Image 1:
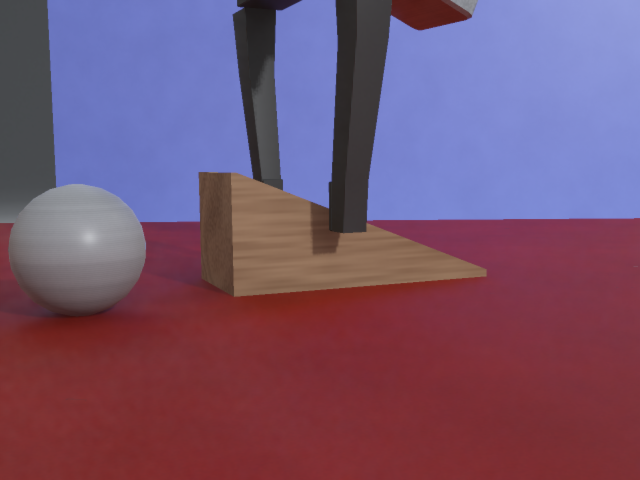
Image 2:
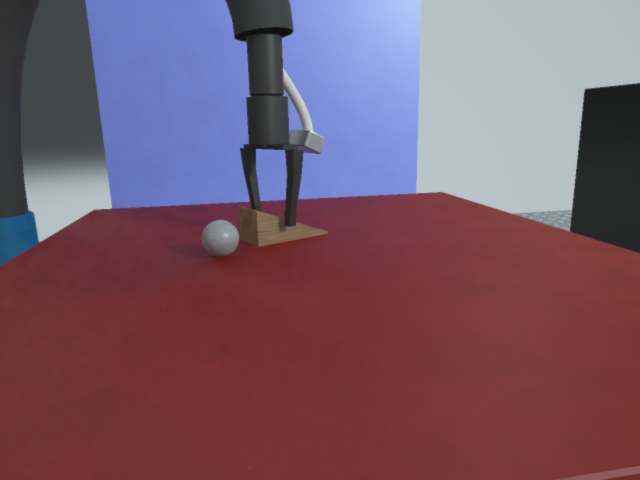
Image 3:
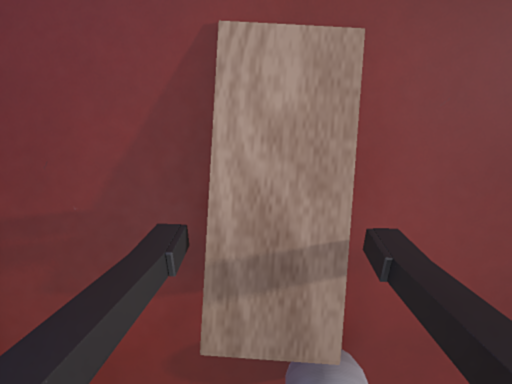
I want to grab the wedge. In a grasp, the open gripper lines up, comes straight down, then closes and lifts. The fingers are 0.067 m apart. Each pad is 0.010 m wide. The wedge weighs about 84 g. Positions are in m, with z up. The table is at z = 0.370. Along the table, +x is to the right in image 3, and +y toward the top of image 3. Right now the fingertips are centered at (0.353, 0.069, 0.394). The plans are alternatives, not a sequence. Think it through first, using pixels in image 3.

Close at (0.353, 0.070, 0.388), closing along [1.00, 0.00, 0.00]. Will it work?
Open fingertips: (192, 226) and (360, 229)
Their height above the table: 0.018 m
Way in: clear.
The fingers overlap it by 0.015 m from their tips.
Width at the pads: 0.050 m
Once gripped, the pads press on it head-on.
Weight: about 84 g
Center of mass: (275, 223), 0.001 m horizontally from the middle of where it's gripped
The pads can hold that.
Answer: Yes.

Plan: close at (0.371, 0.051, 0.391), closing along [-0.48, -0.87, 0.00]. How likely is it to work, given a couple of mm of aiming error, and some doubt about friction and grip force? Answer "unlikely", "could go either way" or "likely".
Open fingertips: (275, 321) and (367, 208)
Their height above the table: 0.021 m
Way in: clear.
The fingers overlap it by 0.025 m from their tips.
They meet a corner or a slope.
That's too steep for friction to hold.
Answer: unlikely

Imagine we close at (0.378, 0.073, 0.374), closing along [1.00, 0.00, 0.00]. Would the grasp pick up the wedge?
Open fingertips: (255, 203) and (410, 206)
Their height above the table: 0.004 m
Way in: a finger hits the wedge at (220, 247).
Answer: No

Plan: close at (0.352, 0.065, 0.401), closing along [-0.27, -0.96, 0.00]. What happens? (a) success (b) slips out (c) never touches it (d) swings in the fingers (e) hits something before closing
Open fingertips: (250, 321) and (305, 174)
Their height above the table: 0.031 m
Way in: a finger hits the wedge at (234, 356).
Answer: e

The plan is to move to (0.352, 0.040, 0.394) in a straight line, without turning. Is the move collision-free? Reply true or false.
Path of the gripper's tip: (275, 236) to (271, 295)
Height above the table: 0.024 m to 0.024 m
Nothing is in the way.
Answer: true

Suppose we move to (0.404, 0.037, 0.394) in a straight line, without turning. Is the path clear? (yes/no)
Path of the gripper's tip: (275, 236) to (393, 304)
Height above the table: 0.024 m to 0.024 m
After 0.010 m, a finger hits the wedge at (211, 257).
Answer: no
